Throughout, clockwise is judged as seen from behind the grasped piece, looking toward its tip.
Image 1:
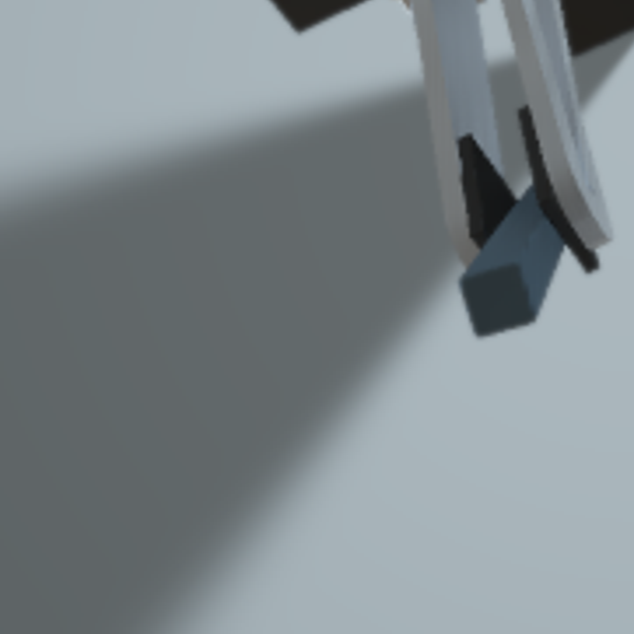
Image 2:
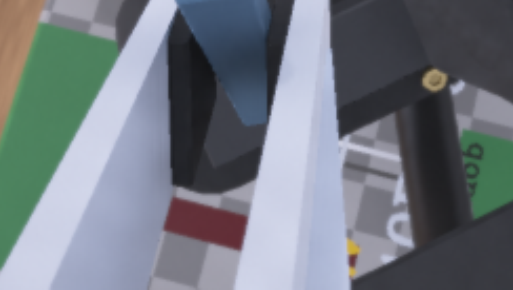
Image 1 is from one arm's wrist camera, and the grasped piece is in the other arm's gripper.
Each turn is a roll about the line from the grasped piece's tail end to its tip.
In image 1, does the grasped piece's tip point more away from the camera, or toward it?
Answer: toward
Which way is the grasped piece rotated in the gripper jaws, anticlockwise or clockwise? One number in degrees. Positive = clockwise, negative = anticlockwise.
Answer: -10
